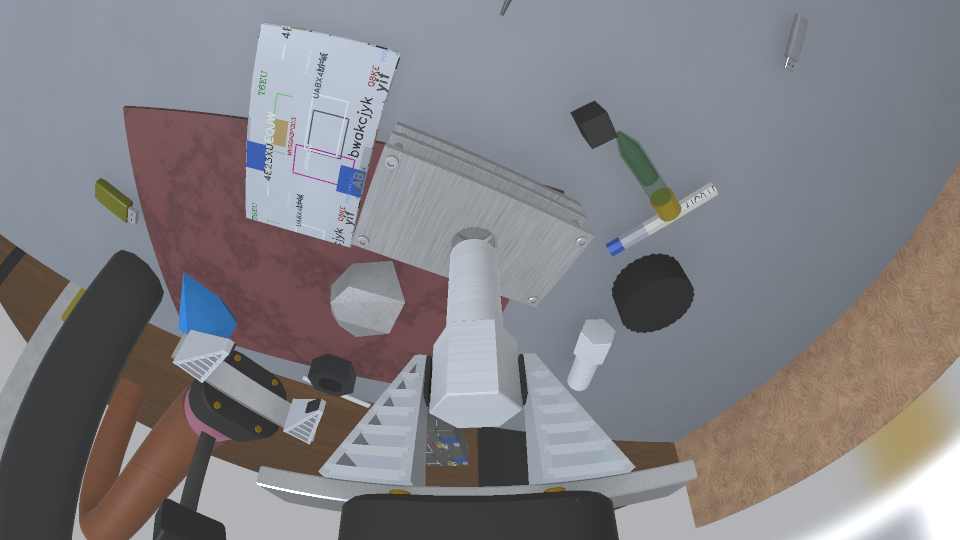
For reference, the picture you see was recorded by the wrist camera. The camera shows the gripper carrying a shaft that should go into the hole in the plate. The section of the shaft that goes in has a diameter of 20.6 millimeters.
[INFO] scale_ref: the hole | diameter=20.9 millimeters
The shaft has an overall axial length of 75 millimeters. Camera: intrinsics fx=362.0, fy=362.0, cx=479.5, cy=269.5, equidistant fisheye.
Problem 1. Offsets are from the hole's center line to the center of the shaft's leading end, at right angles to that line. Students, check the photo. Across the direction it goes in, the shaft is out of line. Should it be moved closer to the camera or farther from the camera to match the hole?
Farther
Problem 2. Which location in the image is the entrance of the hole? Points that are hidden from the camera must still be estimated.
(474, 246)
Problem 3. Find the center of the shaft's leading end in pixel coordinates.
(473, 254)
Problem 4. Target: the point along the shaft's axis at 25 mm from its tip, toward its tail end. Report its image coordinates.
(474, 295)
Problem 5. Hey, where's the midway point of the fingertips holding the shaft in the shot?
(475, 361)
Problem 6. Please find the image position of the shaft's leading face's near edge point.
(473, 239)
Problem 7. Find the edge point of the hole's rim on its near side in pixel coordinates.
(474, 229)
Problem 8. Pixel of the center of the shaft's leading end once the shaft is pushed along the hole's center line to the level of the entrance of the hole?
(473, 231)
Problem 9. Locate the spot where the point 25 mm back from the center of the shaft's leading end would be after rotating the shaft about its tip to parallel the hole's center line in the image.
(474, 295)
